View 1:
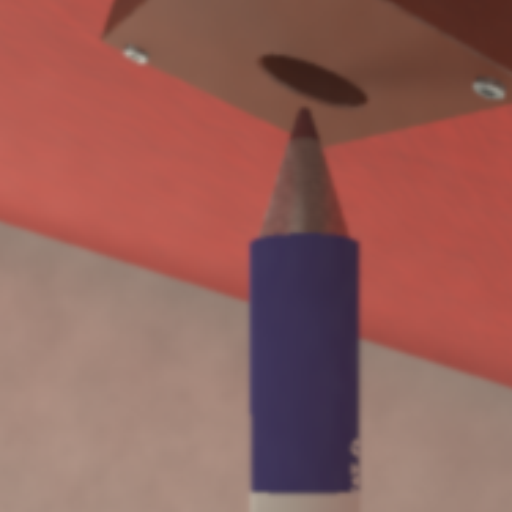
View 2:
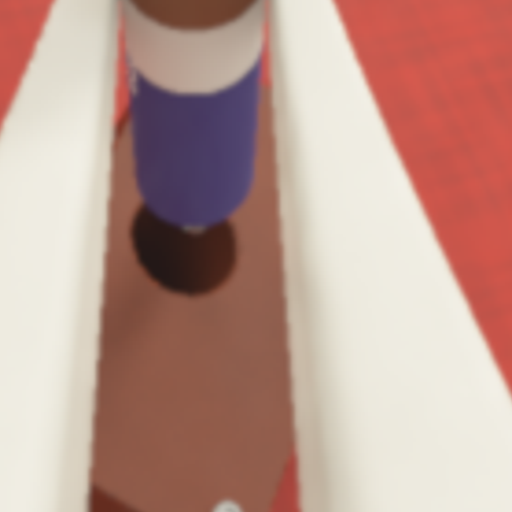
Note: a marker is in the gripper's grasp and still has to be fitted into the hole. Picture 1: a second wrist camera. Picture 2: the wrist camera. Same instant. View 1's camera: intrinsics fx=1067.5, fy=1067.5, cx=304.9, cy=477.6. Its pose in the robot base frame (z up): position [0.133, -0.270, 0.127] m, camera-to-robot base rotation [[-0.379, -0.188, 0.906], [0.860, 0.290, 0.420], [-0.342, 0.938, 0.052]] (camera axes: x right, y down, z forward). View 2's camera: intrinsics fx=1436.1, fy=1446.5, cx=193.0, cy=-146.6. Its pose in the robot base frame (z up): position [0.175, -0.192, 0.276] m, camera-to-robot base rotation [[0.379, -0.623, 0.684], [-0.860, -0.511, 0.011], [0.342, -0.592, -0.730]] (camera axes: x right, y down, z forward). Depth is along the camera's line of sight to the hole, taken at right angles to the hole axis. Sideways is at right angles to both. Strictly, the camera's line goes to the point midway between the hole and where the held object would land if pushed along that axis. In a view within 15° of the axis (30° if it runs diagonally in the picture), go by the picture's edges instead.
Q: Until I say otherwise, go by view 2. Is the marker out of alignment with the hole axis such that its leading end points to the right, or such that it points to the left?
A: Right
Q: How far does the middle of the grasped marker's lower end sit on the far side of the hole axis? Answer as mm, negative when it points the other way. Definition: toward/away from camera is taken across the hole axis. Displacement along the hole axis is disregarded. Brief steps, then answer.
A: View 2: leading end at (194, 229), hole at (185, 239)
View 1: leading end at (304, 109), hole at (313, 83)
Let g be the gap along the axis, d the offset away from view 2's camera, and s the offset to the right in view 2
s ≈ 0.0 mm
In view 2 it looks 2.0 mm out along the axis: 0.51 g + 0.86 d = 2.0
In view 1 it looks 3.9 mm out along the axis: 0.96 g + 0.24 d - 0.15 s = 3.9
Solving: g = 4.1 mm, d = -0.1 mm
Answer: -0.1
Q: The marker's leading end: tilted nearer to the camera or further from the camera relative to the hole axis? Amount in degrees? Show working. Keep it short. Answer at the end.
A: Leading end at (194, 229)
50 mm back along its center line: (193, 63)
If it were straight, that would be at (329, 69)
The difference has a component of 70.5 px nearer to the camera
At about 6.33 px/mm, that's 70.5 / 6.33 = 11.1 mm
Its back end leans asin(11.1 / 50) = 13° that way, so its leading end points further from the camera
Answer: 13 deg further
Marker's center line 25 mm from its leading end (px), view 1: (304, 275)
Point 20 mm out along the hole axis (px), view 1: (268, 209)
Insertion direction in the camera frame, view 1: [0.34, -0.94, -0.05]
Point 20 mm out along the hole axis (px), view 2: (232, 184)
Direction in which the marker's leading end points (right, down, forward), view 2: [0.00, 0.61, 0.79]
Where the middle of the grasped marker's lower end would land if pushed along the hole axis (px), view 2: (185, 239)
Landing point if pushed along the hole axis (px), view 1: (313, 83)
